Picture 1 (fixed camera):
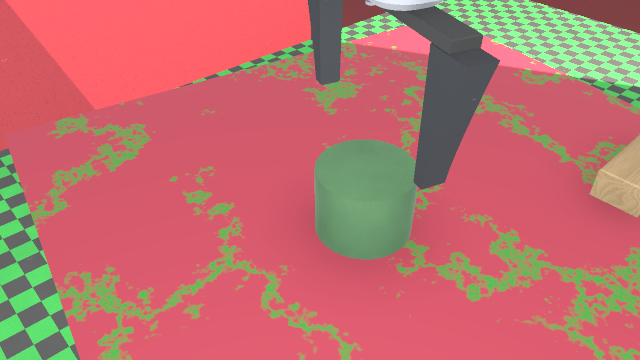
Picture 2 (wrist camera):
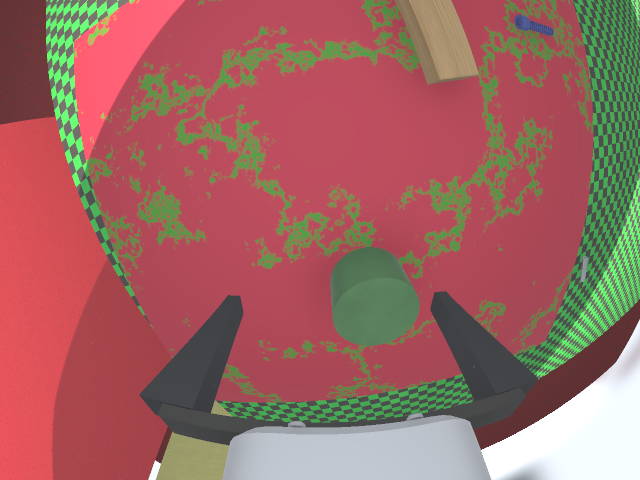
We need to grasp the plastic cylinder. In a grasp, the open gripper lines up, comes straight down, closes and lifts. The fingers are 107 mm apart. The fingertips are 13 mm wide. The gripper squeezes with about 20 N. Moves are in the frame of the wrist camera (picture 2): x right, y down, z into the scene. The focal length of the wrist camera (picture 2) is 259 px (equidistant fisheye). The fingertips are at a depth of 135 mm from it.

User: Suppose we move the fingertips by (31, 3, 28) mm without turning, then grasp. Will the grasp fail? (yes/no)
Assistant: no

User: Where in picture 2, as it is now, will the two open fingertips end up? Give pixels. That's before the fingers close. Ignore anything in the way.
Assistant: (301, 299) and (455, 292)

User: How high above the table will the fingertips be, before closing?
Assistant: 24 mm
